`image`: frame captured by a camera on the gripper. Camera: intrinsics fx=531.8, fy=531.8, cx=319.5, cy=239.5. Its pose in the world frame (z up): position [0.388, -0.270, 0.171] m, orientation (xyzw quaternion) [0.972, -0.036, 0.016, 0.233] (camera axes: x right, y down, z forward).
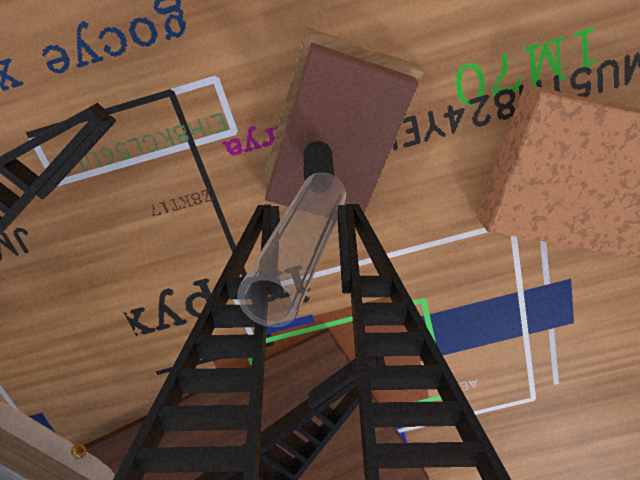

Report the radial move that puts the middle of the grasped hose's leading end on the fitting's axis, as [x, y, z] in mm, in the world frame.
[-1.1, 0.7, 0.0]

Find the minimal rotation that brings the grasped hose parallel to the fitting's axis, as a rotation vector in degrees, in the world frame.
[3, 13, 1]

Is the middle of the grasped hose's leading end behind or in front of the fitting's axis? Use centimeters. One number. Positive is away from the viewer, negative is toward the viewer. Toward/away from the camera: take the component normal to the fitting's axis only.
0.07

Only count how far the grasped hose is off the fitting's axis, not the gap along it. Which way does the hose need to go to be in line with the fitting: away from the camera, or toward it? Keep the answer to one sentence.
It needs to go toward the camera.

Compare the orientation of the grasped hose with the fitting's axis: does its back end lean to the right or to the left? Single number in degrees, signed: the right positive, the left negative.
-13

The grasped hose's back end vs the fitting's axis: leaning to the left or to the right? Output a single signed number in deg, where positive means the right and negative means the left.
-13

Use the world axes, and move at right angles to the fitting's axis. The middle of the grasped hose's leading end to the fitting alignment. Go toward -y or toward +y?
+y

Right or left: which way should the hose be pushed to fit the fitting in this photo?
It should be pushed to the left.

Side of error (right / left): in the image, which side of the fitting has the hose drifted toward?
Right

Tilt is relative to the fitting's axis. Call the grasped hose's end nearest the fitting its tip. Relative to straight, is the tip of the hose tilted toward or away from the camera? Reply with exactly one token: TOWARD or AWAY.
AWAY

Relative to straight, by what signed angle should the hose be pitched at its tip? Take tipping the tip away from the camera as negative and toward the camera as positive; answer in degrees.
+3°
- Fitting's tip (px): x=319, y=181
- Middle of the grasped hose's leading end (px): x=324, y=193
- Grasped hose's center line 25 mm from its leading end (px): x=302, y=235
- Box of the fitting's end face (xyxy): [307, 170, 331, 192]
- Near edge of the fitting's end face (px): x=318, y=170
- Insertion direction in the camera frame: [-0.02, -0.52, 0.85]
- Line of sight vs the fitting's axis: 25°
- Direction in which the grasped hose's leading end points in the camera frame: [0.21, -0.47, 0.86]
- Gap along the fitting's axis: 0.59 cm
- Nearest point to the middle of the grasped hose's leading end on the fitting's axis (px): x=319, y=190
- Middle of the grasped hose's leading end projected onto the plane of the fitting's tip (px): x=323, y=183
